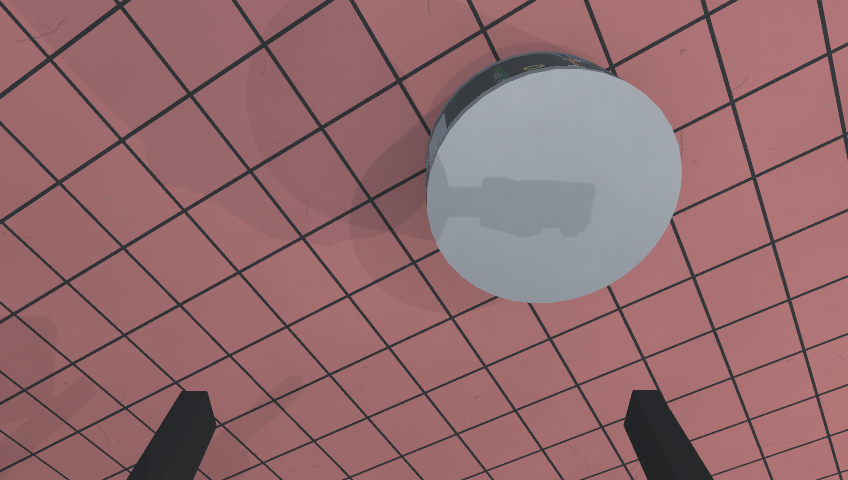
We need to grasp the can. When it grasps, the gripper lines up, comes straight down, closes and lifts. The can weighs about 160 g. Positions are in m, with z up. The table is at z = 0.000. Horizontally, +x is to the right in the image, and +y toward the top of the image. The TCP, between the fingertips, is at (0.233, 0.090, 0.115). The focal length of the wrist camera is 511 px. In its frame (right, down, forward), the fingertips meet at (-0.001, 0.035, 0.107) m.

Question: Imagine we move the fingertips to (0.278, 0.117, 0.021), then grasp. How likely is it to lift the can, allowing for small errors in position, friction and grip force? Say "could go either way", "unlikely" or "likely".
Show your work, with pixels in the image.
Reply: Open fingertips: (422, 144) and (672, 144)
Their height above the table: 0.021 m
Way in: clear.
The fingers overlap it by 0.014 m from their tips.
Width at the pads: 0.082 m
Once gripped, the pads press on it about 10° from head-on.
Weight: about 160 g
Center of mass: (541, 180), 0.014 m horizontally from the middle of where it's gripped
The pads can hold that.
Answer: likely

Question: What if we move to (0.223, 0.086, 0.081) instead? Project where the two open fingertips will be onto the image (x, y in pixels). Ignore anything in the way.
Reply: (223, 324) and (543, 324)

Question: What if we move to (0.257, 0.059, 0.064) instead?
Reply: (359, 357) and (625, 357)

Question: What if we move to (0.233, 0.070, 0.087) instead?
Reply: (263, 385) and (577, 384)
